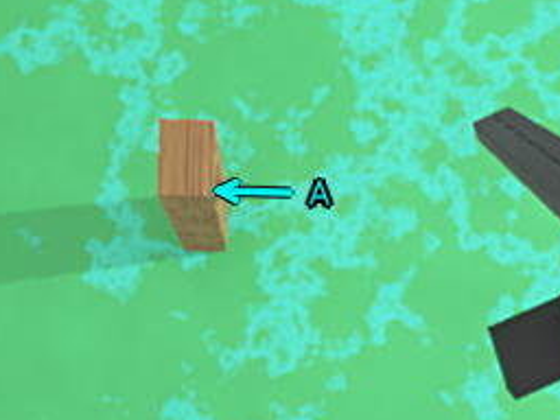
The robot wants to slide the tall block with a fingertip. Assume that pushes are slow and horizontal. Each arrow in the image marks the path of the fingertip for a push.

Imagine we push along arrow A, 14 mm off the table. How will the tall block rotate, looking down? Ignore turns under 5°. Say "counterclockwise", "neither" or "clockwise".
counterclockwise

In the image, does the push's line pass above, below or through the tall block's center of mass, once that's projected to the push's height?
Above it

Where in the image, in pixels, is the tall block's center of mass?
(197, 194)

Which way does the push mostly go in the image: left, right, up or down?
left

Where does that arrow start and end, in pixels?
From (289, 192) to (218, 190)
